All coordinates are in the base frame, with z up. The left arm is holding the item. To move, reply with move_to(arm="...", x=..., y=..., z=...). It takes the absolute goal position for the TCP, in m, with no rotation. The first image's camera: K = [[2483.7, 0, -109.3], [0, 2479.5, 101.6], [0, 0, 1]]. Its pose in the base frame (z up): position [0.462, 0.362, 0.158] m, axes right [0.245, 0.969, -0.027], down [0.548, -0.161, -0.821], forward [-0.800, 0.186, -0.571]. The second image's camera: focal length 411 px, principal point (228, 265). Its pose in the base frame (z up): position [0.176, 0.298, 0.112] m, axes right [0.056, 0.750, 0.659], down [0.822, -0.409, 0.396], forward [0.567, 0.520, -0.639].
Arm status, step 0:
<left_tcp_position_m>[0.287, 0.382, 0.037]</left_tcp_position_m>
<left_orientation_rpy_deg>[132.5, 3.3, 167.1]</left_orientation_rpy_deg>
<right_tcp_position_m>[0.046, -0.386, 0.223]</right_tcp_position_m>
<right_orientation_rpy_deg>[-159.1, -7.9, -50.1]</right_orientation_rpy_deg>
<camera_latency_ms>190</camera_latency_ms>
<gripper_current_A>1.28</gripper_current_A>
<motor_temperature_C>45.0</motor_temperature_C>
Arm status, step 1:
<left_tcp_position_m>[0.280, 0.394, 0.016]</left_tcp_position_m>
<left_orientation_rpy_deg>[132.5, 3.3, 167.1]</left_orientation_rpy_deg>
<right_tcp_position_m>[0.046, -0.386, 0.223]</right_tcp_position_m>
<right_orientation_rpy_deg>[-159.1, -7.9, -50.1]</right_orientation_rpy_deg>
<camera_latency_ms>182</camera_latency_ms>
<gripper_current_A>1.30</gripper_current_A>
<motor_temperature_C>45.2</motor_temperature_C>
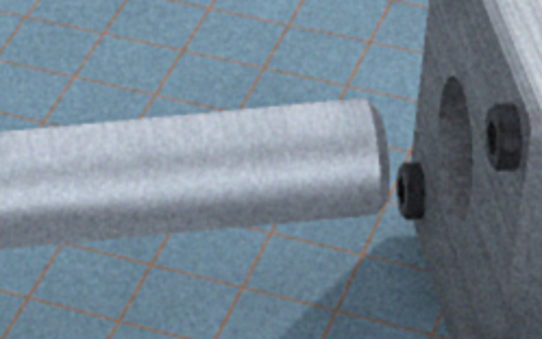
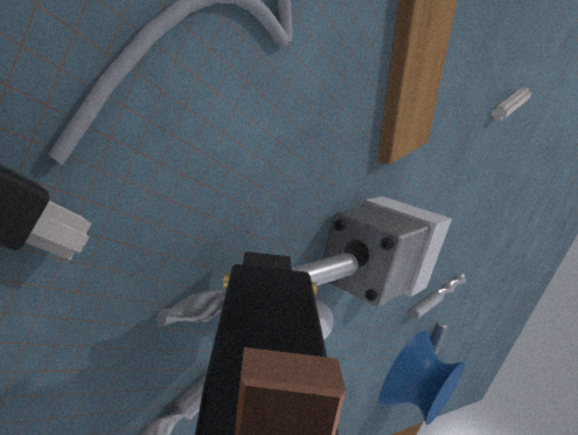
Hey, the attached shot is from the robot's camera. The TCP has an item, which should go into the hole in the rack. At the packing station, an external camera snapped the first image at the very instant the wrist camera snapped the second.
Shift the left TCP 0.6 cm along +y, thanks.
move_to(arm="left", x=0.280, y=0.400, z=0.016)
